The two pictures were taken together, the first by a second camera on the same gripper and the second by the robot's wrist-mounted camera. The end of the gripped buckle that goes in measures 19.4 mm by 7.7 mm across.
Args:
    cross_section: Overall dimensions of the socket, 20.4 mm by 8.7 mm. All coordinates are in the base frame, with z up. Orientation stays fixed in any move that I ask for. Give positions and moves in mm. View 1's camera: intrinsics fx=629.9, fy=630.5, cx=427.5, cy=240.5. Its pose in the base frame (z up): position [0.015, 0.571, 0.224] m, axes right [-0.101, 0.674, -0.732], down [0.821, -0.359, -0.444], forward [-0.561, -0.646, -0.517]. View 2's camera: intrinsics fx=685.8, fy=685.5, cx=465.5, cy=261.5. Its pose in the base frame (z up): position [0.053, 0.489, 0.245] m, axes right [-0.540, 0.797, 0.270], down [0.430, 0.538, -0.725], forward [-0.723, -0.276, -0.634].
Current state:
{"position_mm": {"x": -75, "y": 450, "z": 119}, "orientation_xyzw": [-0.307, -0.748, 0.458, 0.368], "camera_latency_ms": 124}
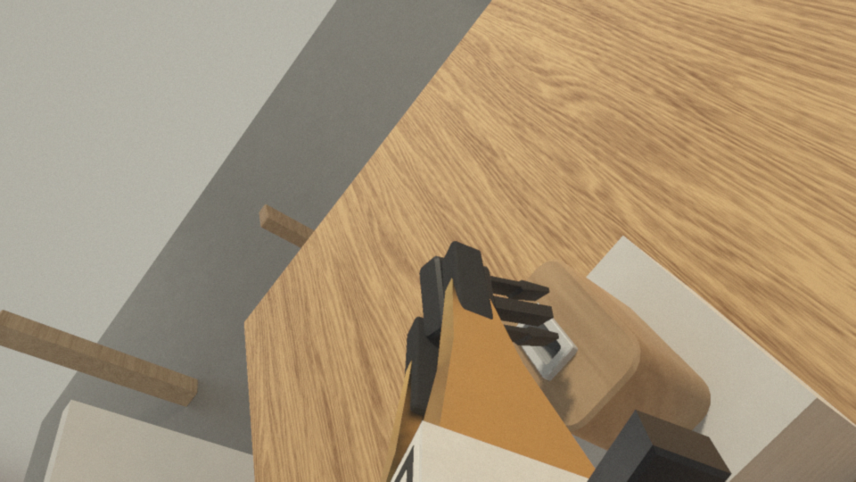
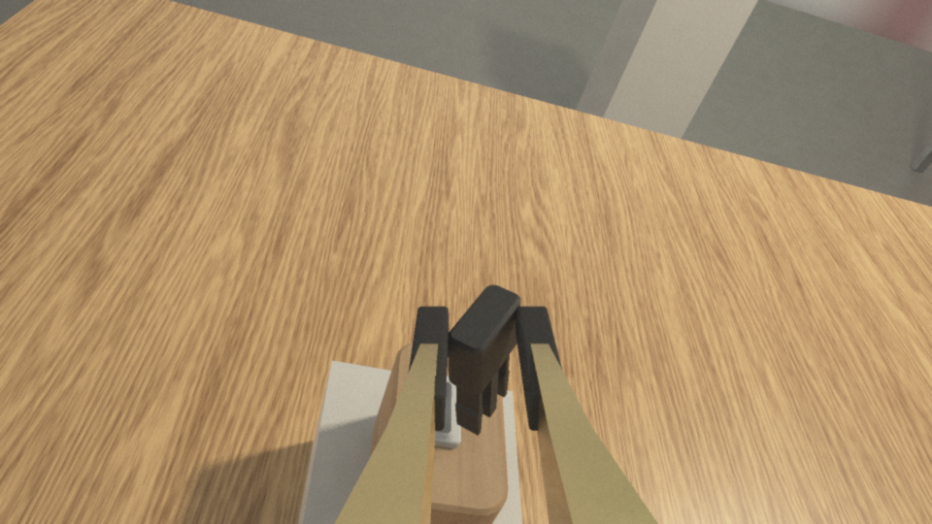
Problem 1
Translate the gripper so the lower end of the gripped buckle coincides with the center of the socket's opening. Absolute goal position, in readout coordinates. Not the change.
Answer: {"x": -77, "y": 436, "z": 105}
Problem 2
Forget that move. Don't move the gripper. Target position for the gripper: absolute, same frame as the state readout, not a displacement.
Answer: {"x": -75, "y": 450, "z": 119}
